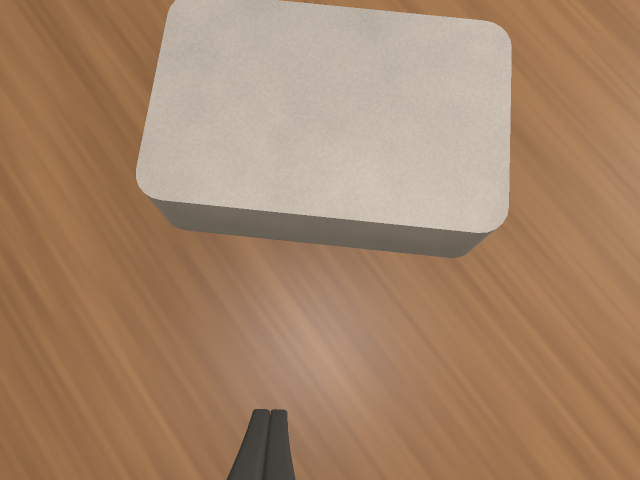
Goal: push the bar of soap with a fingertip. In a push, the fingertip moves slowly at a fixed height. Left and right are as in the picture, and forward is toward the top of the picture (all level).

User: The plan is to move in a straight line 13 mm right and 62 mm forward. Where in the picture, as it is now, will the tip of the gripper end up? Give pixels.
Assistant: (322, 176)

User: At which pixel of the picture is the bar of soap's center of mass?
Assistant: (329, 129)

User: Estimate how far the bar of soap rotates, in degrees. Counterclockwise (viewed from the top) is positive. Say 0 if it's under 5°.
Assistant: 0

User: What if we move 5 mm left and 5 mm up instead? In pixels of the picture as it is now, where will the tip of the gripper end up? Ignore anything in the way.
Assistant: (249, 417)
